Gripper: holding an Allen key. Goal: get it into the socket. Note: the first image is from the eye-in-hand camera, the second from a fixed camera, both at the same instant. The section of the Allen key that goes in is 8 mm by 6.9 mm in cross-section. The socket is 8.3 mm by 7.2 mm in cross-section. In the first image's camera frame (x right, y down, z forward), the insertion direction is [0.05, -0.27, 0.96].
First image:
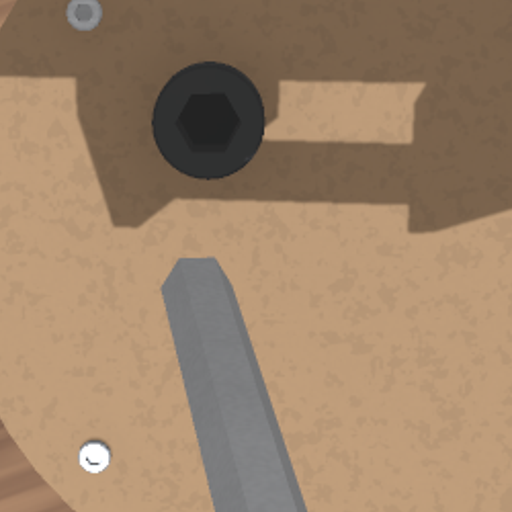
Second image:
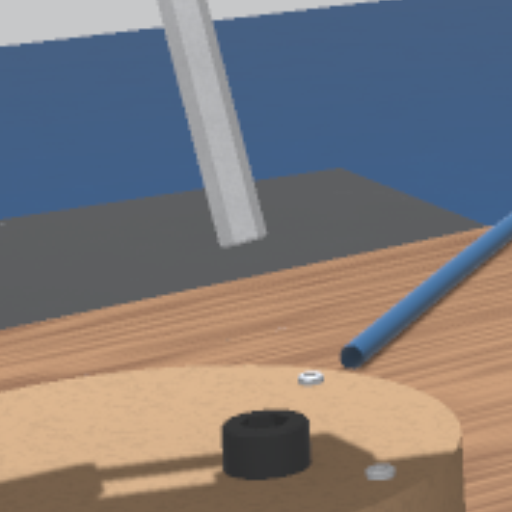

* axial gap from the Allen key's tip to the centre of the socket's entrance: 26.2 mm
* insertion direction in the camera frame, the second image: [0.04, 0.99, 0.14]
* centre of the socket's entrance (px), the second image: (264, 421)
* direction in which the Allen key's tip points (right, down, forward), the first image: [-0.11, -0.50, 0.86]
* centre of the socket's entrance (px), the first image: (208, 123)
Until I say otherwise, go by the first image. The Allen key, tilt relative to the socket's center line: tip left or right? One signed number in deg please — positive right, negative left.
-9
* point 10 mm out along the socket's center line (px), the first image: (206, 130)
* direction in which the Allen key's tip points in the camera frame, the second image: [0.26, 0.96, -0.05]
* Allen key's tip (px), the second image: (244, 242)
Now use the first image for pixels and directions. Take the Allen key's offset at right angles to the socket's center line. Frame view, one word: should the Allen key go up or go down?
up
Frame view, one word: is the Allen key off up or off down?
down
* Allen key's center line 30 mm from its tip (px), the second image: (199, 67)
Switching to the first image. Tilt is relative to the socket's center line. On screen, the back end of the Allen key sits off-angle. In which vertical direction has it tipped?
Down
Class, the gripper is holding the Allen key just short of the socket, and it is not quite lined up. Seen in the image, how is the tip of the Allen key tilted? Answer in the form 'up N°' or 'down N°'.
up 14°
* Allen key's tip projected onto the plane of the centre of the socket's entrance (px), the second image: (254, 395)
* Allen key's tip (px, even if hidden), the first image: (195, 284)
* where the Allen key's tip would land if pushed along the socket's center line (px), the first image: (201, 246)
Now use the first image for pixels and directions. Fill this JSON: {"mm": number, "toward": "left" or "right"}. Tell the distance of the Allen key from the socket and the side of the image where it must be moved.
{"mm": 0.8, "toward": "right"}
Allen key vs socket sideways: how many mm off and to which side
0.8 mm, left
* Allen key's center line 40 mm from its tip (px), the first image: (250, 474)
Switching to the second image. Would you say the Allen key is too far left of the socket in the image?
Yes
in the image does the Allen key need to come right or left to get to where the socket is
right
